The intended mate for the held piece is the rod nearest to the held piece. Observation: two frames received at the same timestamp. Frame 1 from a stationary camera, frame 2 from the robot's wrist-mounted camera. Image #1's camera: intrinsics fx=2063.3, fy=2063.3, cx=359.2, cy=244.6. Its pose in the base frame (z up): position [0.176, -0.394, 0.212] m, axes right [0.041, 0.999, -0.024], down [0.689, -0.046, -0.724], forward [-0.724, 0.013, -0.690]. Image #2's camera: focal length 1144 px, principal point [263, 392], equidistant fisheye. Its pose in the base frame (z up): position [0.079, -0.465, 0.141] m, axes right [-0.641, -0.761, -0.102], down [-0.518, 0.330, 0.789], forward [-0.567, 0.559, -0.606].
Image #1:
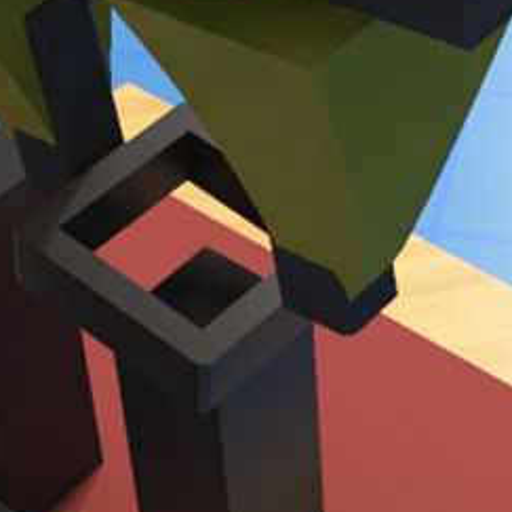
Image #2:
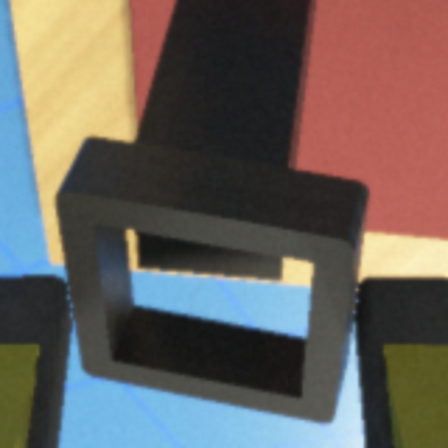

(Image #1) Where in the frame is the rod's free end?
[211, 314]

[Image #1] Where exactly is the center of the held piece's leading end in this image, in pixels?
[193, 276]

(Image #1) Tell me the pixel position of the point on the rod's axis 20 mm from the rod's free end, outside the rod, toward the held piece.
[195, 166]

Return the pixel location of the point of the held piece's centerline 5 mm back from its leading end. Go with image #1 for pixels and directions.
[194, 242]

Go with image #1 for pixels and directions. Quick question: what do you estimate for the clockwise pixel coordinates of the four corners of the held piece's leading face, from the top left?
[11, 279], [185, 148], [371, 272], [202, 419]

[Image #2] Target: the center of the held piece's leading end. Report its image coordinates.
[224, 256]

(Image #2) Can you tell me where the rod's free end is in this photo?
[208, 223]

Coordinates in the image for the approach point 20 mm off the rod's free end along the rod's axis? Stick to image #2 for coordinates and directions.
[177, 388]

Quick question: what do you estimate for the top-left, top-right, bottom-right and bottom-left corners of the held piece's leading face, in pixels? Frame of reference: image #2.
[82, 131], [371, 180], [348, 366], [105, 319]

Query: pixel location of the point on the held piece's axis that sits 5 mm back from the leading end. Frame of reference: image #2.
[210, 295]

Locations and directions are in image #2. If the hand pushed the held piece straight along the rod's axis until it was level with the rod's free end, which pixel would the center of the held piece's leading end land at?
[229, 225]

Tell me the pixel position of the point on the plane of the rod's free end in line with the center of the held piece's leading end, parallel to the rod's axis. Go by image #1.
[196, 305]

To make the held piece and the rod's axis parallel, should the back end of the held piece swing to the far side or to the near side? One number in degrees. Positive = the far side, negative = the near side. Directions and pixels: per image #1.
5

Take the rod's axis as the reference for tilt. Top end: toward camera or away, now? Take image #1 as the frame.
toward

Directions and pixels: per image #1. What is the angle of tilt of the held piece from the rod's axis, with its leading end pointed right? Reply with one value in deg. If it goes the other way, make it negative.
-6

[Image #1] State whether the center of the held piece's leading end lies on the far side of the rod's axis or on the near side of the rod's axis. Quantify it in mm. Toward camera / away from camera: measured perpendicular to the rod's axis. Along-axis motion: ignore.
1.5 mm to the far side

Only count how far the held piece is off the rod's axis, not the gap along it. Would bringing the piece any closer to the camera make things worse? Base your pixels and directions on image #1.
No
